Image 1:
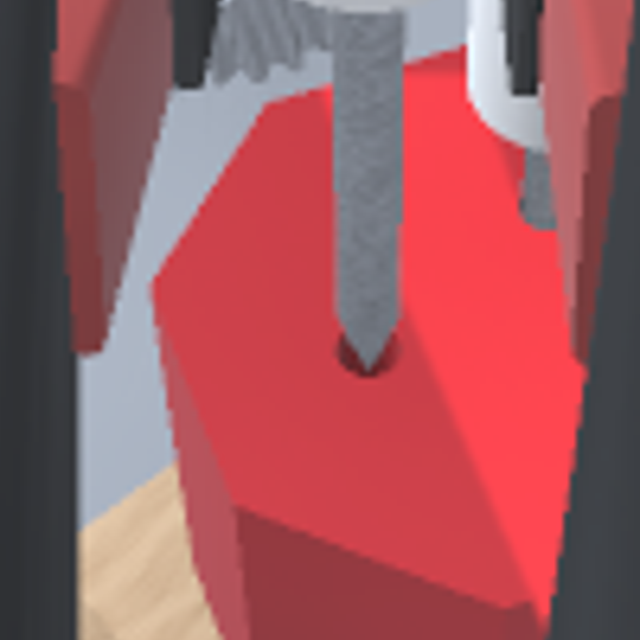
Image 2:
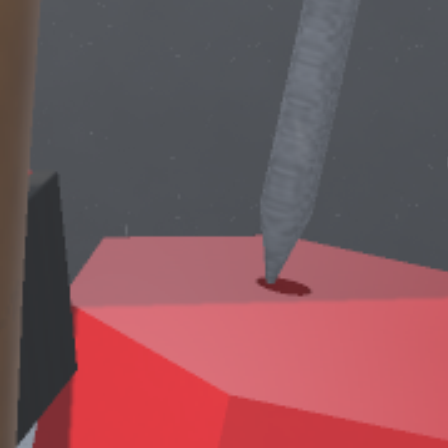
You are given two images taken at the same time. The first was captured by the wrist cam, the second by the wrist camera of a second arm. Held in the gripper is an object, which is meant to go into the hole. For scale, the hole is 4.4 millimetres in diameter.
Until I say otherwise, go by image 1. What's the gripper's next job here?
Move the object 1 mm away from the camera. Then slide it straight in.
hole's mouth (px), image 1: (369, 349)
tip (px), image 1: (368, 363)
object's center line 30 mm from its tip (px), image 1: (368, 58)
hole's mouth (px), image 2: (283, 286)
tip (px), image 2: (270, 282)
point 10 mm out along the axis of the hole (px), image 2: (311, 162)
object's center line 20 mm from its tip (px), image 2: (325, 31)
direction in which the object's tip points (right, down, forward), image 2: [-0.24, 0.94, 0.22]
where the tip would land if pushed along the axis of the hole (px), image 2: (269, 284)
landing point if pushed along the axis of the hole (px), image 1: (368, 364)
